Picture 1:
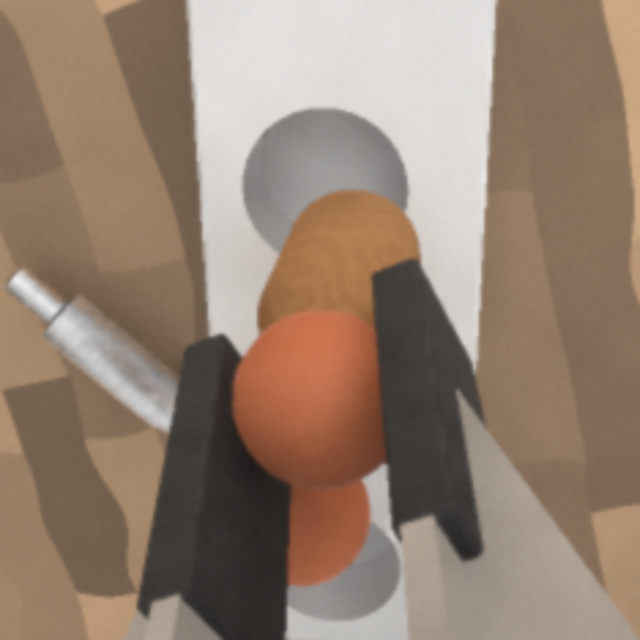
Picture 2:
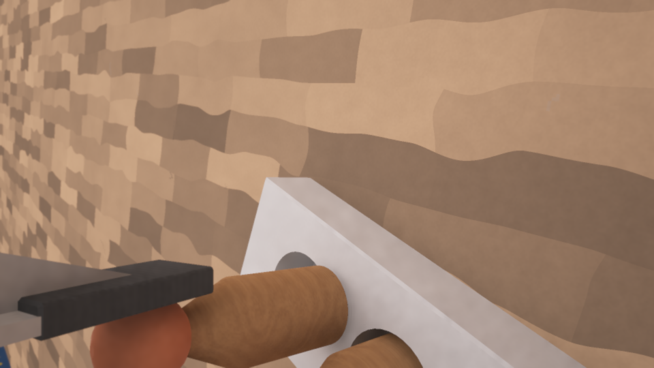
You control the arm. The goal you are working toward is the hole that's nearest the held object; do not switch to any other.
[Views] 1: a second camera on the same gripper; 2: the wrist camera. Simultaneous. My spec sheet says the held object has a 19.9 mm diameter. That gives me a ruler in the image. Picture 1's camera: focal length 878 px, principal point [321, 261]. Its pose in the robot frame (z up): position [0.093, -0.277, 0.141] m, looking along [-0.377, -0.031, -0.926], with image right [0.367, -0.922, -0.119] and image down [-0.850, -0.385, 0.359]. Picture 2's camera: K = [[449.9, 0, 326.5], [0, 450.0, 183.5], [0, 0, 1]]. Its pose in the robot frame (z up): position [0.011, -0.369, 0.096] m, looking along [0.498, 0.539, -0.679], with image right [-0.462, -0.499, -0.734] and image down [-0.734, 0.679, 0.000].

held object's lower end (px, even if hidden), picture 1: [353, 253]
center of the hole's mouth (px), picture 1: [324, 190]
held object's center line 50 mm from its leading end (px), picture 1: [316, 421]
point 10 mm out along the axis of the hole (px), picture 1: [316, 211]
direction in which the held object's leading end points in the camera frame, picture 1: [0.11, -0.33, 0.94]
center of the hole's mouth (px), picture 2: [298, 296]
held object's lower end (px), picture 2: [322, 304]
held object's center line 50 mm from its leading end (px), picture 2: [116, 345]
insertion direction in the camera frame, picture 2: [0.73, 0.00, 0.68]
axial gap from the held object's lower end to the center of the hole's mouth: 0.5 mm
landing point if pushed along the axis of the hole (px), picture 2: [323, 304]
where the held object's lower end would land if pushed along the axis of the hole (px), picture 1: [353, 252]
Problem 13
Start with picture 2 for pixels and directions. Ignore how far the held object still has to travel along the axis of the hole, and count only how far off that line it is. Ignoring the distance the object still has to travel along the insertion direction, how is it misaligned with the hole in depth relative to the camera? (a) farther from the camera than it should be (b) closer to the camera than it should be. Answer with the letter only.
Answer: b
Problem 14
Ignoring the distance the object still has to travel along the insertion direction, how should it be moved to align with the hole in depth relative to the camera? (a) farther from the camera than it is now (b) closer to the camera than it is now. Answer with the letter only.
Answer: a
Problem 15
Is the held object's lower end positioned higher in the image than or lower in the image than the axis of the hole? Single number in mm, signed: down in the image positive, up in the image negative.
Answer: 3.4
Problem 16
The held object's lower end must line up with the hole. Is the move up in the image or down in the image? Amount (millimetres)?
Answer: up, 3.4 mm
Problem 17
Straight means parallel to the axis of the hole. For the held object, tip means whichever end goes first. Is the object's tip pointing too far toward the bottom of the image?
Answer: Yes
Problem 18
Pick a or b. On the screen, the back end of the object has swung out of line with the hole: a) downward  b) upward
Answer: b
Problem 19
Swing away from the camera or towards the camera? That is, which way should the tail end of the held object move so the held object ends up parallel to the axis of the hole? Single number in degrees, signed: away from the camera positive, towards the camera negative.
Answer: -1
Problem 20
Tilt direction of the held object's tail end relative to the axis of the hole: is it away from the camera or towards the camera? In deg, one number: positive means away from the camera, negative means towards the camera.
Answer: 1
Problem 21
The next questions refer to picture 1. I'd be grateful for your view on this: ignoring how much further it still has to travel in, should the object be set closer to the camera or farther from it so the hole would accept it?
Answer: closer
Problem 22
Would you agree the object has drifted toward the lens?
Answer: No
